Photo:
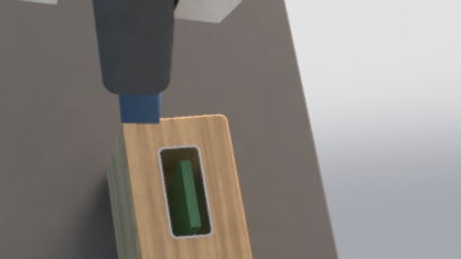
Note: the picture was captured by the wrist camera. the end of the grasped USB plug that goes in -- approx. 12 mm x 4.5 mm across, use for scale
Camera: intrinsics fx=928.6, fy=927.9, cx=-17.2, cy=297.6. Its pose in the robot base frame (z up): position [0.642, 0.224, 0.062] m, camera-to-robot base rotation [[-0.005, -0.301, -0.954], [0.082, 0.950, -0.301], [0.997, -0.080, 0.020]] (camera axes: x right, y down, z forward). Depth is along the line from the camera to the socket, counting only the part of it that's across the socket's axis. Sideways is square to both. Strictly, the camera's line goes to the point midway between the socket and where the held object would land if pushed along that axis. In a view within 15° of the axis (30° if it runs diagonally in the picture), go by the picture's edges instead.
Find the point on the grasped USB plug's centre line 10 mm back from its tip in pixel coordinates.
(142, 31)
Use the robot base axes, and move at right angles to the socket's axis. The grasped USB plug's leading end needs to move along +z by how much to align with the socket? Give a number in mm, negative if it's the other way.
7
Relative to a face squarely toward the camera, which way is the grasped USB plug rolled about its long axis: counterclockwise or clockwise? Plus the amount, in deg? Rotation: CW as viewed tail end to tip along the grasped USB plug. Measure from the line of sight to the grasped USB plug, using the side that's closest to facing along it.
6° clockwise
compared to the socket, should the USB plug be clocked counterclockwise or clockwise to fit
counterclockwise
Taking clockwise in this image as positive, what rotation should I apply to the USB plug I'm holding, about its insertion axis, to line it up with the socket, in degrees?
-12°
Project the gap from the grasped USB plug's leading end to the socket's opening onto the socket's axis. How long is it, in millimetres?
16 mm
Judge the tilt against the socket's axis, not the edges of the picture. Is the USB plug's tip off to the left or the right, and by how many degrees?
The right, 9°
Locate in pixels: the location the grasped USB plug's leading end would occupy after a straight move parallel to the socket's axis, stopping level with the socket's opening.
(125, 141)
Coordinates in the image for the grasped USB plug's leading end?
(144, 78)
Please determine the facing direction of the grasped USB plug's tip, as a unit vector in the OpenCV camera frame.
[0.18, 0.29, 0.94]
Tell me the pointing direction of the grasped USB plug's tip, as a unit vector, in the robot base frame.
[-0.98, 0.01, 0.18]
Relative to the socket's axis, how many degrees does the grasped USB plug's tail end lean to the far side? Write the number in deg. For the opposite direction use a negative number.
-4
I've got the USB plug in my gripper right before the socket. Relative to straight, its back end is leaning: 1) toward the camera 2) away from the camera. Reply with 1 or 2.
1
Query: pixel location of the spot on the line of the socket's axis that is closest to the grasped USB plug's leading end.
(213, 134)
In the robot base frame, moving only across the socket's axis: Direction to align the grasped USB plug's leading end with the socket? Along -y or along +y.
+y
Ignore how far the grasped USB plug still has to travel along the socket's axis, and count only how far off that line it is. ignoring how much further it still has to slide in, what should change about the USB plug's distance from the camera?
make it closer
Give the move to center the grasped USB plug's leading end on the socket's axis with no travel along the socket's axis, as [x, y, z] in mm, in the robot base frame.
[0.0, 7.9, 7.0]
